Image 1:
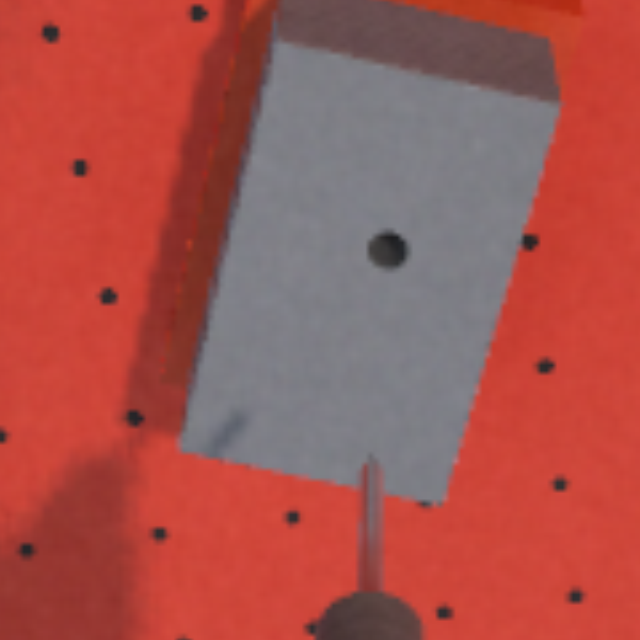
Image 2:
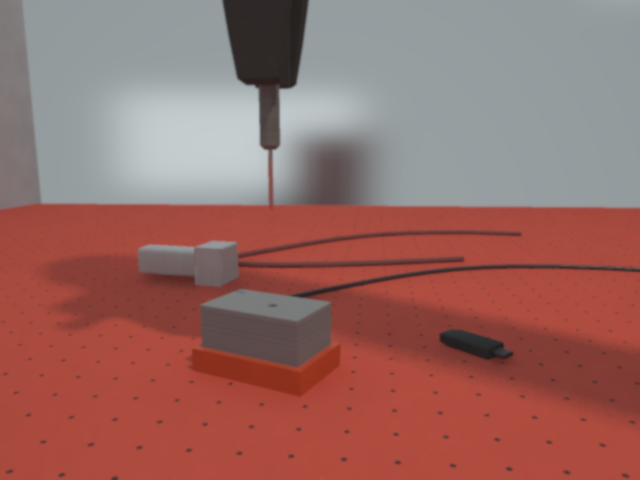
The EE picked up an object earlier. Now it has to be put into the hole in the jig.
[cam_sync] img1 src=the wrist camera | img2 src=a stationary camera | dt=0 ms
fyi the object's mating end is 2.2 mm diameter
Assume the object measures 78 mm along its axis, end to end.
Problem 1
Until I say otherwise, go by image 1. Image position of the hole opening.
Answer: [388, 251]
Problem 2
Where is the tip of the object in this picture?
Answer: [371, 455]
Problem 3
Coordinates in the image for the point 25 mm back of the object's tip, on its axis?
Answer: [369, 610]
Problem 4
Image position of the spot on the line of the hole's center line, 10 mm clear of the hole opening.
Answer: [388, 292]
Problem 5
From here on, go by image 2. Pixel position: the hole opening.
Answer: [272, 305]
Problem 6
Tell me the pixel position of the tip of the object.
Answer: [271, 211]
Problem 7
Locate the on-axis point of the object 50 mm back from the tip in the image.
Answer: [269, 94]
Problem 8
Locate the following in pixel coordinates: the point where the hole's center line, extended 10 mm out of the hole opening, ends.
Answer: [272, 284]
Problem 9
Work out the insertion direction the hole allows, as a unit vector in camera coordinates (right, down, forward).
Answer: [0.00, 0.98, 0.17]
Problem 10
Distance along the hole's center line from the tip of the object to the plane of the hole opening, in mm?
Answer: 43.0 mm
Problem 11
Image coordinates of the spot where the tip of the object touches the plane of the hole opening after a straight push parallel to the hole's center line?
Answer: [273, 304]
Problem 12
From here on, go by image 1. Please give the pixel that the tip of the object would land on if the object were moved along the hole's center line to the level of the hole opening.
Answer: [373, 253]
